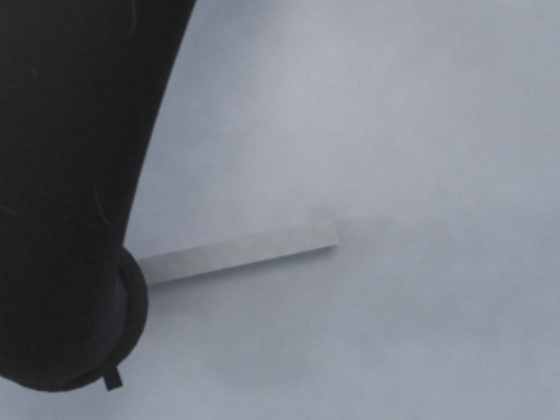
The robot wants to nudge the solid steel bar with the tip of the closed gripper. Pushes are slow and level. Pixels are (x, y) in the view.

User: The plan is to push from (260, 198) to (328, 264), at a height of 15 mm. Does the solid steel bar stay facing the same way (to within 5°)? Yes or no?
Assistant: No
